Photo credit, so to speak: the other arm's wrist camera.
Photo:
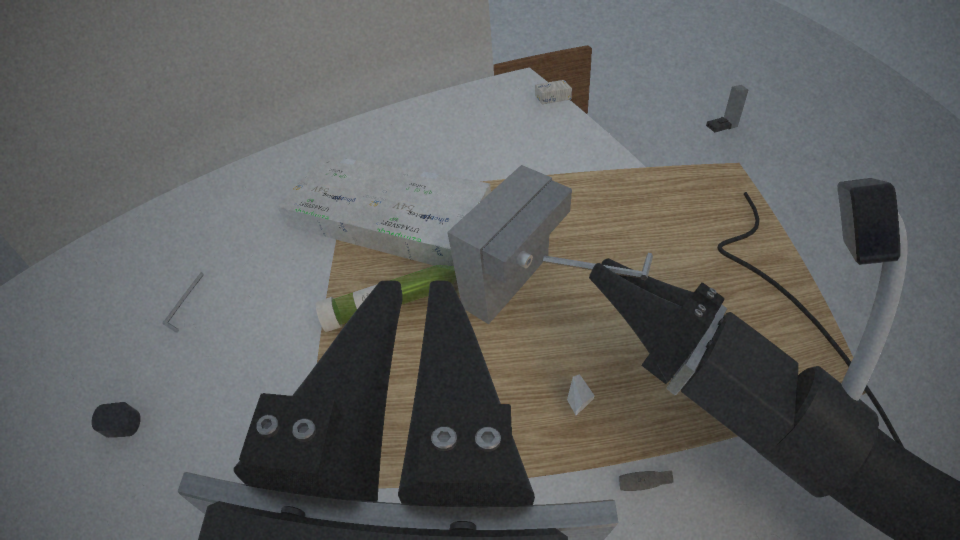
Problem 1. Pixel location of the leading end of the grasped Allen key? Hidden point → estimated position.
(543, 258)

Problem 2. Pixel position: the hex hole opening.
(528, 261)

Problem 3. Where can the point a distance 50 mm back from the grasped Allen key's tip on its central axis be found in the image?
(626, 272)

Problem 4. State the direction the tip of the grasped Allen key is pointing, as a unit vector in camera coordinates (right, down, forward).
[-0.89, -0.16, 0.42]

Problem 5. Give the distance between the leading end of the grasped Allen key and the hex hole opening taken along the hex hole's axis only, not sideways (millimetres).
5 mm

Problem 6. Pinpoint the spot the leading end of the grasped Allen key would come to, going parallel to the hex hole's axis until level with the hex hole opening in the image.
(537, 255)

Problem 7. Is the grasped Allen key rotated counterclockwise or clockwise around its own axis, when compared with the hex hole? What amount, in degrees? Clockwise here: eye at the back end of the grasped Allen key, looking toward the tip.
Can't tell exactly from this view: probably between 47° clockwise and 20° counterclockwise. A closer look or another angle would help.

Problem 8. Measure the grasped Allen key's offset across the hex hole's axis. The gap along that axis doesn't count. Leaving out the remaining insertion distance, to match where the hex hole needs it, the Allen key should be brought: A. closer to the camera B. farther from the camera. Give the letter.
A

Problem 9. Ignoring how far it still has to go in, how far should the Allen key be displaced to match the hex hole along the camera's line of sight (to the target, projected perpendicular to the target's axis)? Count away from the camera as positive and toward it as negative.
-8 mm

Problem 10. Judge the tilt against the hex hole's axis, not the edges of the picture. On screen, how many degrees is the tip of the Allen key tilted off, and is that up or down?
17°, down

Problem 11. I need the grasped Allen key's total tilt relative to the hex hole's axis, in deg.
17°

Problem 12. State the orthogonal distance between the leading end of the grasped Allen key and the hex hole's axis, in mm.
10 mm
